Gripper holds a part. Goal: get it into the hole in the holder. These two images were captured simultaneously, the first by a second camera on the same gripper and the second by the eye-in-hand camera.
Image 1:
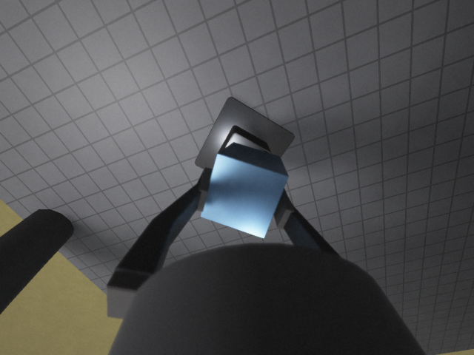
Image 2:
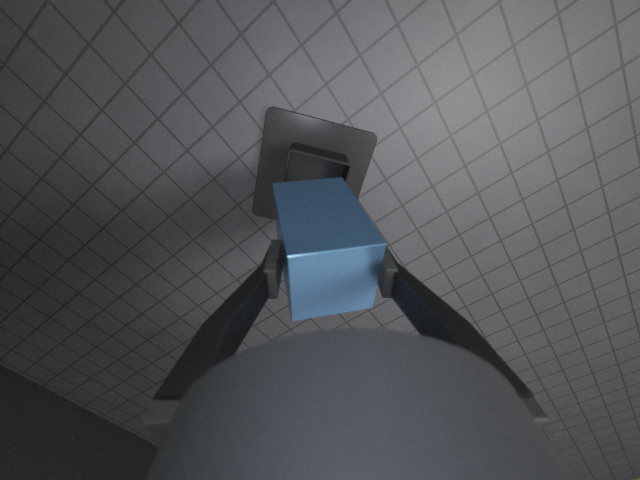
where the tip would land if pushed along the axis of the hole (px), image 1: (247, 157)
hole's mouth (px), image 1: (242, 161)
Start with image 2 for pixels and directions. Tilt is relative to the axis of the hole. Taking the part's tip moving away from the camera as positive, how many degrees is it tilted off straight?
-9°
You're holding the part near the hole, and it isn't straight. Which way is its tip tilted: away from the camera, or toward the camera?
toward
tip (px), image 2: (308, 210)
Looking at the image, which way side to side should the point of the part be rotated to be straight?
Right
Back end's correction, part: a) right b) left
b
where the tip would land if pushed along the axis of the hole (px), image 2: (308, 194)
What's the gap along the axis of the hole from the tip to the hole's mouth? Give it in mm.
Hard to tell from this far: about 29 to 52 mm. A closer look would settle it.
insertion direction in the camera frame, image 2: [0.00, -0.48, 0.88]
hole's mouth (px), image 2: (313, 187)
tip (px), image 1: (249, 171)
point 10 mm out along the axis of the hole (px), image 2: (313, 191)
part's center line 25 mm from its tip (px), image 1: (247, 178)
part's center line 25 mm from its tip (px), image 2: (315, 230)
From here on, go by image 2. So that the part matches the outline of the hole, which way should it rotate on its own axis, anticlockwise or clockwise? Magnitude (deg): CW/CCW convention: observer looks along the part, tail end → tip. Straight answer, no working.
14 degrees clockwise
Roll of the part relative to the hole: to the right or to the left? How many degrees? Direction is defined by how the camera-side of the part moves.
14 degrees left
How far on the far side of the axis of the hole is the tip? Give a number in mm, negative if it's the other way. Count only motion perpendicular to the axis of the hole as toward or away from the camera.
5
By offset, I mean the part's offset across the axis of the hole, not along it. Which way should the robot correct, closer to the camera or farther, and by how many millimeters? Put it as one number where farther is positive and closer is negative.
-5 mm
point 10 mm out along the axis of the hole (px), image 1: (242, 164)
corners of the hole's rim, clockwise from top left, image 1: (234, 133), (271, 153), (249, 185), (214, 168)
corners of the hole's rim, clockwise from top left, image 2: (290, 151), (350, 165), (333, 220), (279, 208)
